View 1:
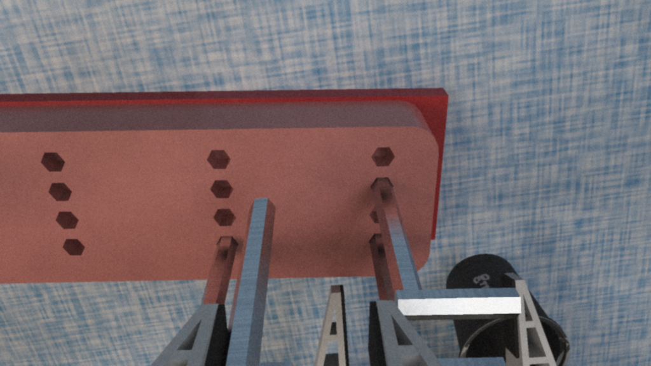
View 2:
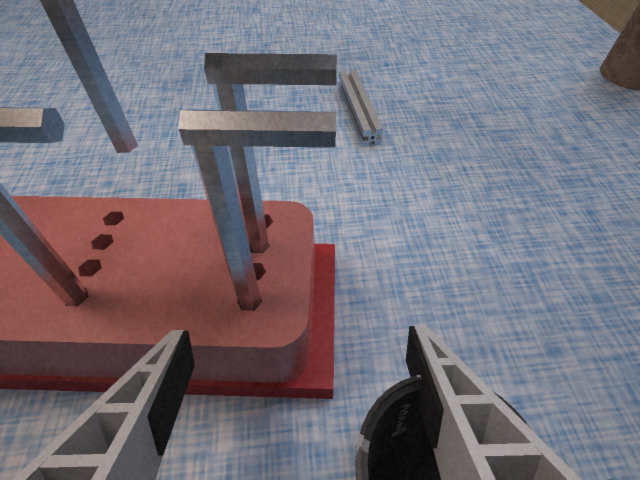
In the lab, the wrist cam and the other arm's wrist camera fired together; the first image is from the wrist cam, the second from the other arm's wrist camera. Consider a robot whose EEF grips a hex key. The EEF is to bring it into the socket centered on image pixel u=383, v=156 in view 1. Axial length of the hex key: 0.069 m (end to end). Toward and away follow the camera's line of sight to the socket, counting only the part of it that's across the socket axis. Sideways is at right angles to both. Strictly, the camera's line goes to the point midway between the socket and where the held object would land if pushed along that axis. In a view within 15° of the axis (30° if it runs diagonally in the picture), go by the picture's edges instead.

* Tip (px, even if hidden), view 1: (262, 207)
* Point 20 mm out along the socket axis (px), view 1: (391, 186)
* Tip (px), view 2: (126, 146)
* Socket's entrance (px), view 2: (262, 221)
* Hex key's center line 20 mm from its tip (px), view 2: (94, 80)
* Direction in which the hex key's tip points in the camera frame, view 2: [0.00, 0.61, 0.79]
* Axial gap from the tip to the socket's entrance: 30 mm
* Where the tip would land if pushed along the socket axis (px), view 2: (159, 220)
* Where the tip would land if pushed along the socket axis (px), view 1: (270, 159)
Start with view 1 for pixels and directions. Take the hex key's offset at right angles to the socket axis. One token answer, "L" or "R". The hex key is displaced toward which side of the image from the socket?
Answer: L
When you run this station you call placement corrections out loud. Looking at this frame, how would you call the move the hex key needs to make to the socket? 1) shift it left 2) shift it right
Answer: 2
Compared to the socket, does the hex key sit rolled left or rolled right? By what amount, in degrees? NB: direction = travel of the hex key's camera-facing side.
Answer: 4° left
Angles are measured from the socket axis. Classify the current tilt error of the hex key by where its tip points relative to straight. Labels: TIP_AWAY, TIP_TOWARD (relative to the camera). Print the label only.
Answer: TIP_TOWARD
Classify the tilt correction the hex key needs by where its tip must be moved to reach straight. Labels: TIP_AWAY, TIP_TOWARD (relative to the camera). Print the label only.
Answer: TIP_AWAY
